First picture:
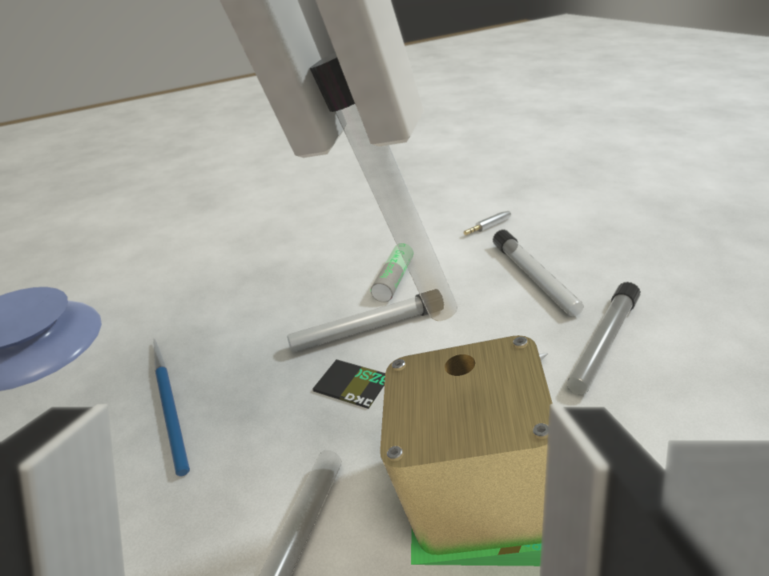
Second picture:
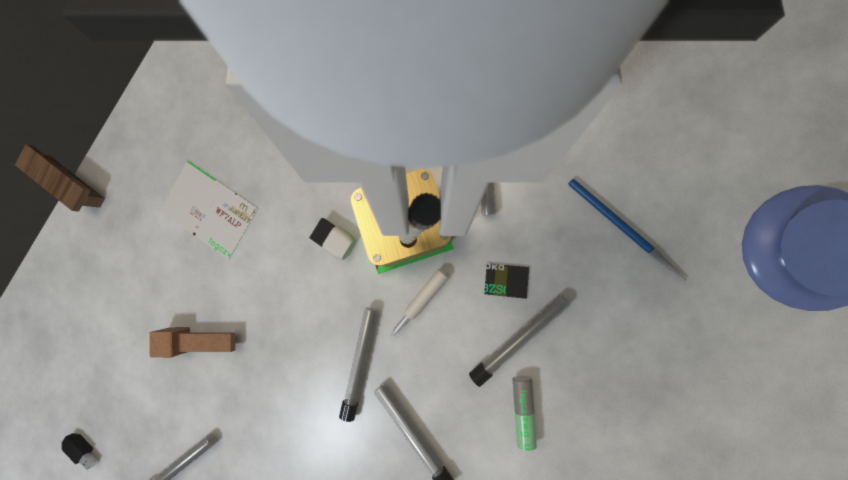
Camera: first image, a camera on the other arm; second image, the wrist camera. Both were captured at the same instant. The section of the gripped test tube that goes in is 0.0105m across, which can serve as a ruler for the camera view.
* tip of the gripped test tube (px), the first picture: (444, 312)
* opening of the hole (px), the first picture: (459, 364)
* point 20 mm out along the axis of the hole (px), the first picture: (448, 323)
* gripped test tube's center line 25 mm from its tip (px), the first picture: (418, 254)
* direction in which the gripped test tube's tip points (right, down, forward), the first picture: [0.39, 0.79, 0.47]
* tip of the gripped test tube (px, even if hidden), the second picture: (406, 235)
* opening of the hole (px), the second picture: (408, 239)
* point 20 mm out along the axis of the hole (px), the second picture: (407, 236)
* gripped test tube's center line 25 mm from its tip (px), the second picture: (410, 230)
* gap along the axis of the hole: 25 mm
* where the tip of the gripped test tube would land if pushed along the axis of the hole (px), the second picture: (408, 239)
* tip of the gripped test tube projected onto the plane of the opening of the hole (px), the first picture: (459, 364)
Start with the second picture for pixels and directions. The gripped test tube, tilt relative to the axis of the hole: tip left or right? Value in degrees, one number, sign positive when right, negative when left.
-7
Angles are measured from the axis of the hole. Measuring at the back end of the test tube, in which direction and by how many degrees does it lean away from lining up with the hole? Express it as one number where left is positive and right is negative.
-7°
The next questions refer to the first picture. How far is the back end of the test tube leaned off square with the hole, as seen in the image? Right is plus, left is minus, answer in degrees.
-7°
